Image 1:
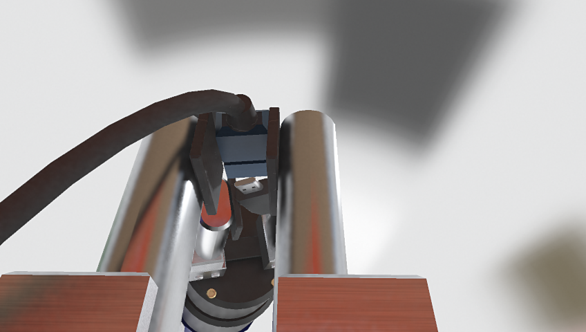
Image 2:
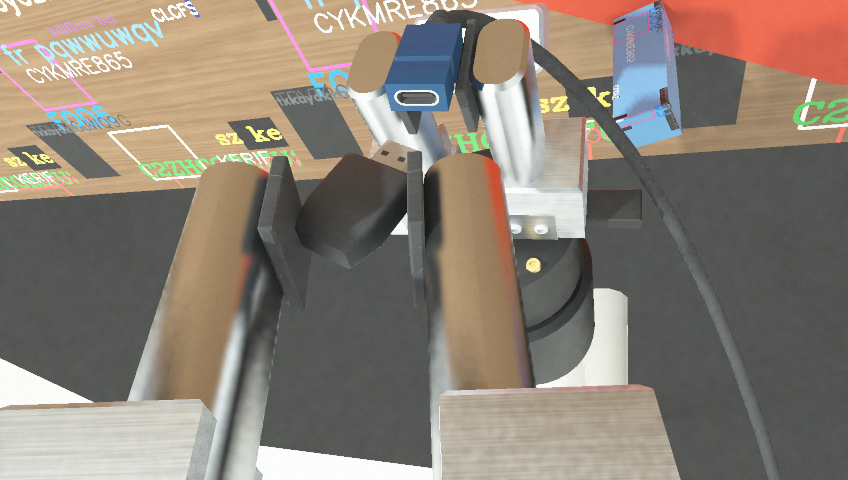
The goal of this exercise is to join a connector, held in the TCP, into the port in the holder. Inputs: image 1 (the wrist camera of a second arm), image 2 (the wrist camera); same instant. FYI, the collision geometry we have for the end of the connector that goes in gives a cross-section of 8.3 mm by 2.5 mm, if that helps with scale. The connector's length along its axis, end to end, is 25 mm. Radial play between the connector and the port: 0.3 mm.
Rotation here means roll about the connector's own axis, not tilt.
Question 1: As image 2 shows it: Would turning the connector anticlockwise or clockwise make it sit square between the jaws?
Clockwise
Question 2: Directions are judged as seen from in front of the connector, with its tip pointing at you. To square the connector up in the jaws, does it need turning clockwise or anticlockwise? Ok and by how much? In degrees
Anticlockwise, 8°
